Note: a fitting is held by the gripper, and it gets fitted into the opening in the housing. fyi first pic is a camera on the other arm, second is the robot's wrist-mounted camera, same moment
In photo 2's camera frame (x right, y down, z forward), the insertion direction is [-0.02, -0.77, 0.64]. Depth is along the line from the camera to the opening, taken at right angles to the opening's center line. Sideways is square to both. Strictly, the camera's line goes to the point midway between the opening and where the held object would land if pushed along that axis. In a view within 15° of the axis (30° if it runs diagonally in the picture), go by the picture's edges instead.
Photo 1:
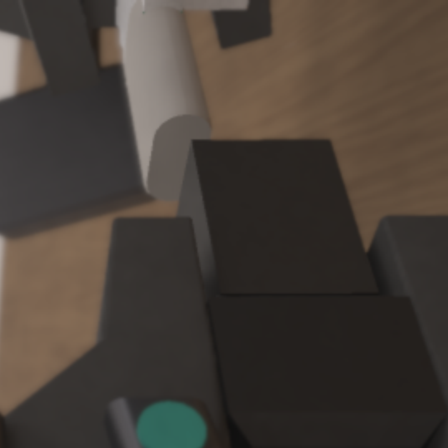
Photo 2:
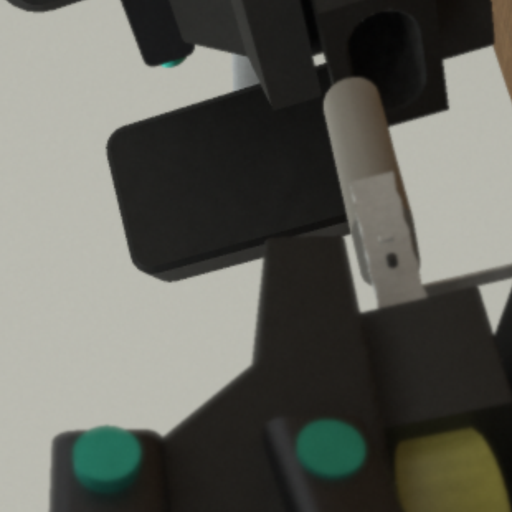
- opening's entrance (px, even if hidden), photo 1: [240, 214]
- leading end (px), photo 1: [178, 159]
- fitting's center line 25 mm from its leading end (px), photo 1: [148, 17]
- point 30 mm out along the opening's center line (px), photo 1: [200, 31]
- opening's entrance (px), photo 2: [386, 63]
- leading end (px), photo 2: [354, 119]
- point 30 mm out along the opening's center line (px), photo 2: [444, 241]
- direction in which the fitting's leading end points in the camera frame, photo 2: [-0.01, -0.77, 0.63]
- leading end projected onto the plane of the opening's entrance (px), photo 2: [342, 77]
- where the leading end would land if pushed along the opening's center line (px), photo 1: [187, 214]
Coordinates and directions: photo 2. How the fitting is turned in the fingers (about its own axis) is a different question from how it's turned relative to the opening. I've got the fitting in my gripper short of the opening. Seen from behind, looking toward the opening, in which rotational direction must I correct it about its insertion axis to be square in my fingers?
Clockwise
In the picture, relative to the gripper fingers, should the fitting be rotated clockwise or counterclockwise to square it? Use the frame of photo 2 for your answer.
It should be rotated clockwise.
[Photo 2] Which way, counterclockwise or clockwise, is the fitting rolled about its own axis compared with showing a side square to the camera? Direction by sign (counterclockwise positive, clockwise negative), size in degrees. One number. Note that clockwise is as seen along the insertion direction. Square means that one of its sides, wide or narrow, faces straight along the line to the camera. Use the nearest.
-1.7
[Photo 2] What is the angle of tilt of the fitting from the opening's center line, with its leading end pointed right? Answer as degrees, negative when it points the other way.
1.0
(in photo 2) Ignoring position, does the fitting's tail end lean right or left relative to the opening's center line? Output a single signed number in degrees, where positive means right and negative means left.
-1.0
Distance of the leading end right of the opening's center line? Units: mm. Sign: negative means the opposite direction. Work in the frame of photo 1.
-4.9
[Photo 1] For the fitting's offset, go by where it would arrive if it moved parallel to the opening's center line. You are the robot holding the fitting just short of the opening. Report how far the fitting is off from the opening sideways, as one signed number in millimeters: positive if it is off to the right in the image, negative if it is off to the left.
-4.9 mm
